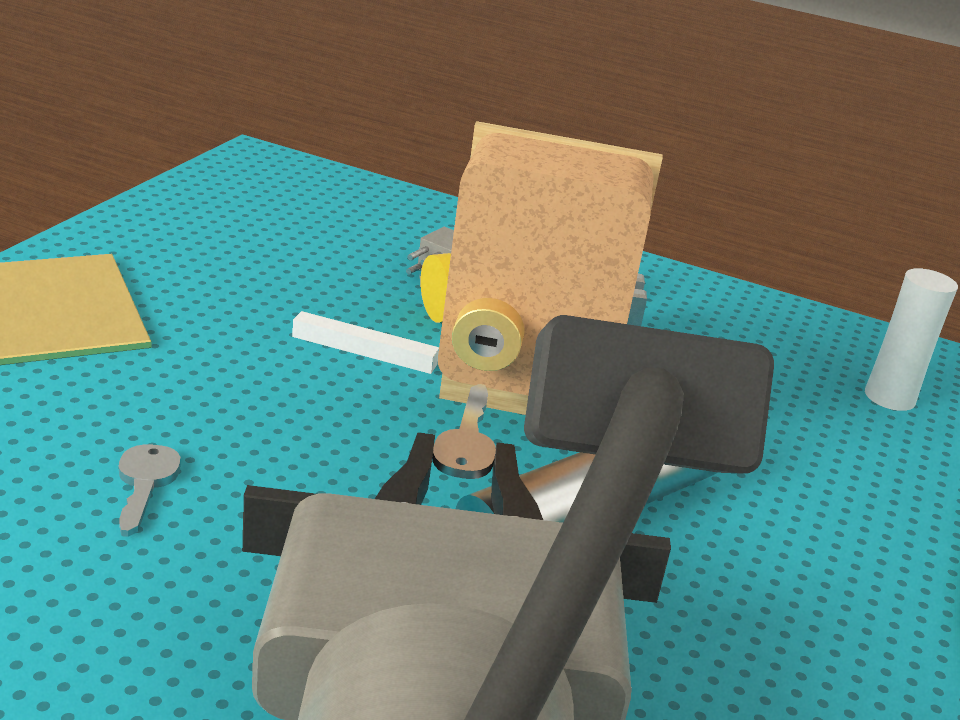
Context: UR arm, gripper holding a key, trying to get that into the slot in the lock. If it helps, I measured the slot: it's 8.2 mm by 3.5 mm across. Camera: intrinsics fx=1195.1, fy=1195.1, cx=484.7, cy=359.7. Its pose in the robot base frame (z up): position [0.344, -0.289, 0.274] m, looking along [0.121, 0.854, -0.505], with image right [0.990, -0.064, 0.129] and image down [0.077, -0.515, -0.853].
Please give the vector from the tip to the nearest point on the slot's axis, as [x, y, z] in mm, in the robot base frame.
[-1.4, 0.3, 16.0]

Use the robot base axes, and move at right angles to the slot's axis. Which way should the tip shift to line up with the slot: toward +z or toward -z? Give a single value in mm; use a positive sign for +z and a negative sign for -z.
16.0

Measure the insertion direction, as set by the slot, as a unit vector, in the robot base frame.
[0.22, 0.98, 0.00]

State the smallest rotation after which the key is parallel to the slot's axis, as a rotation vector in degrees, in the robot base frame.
[-5, 1, -1]

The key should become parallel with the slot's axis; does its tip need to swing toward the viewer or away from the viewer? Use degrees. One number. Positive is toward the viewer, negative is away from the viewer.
-5

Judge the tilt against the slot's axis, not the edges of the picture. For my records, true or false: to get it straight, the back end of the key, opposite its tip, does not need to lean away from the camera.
True

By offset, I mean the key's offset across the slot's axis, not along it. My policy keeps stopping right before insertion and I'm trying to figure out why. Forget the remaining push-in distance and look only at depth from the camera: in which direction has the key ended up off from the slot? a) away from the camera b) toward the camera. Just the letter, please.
a

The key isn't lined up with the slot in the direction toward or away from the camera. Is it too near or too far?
Too far
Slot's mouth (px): [486, 341]
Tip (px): [481, 387]
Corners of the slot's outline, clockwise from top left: [475, 334], [497, 339], [496, 347], [474, 343]
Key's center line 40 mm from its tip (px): [463, 454]
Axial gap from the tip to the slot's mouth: 6.7 mm
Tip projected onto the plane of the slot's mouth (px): [484, 378]
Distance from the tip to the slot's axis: 16.1 mm
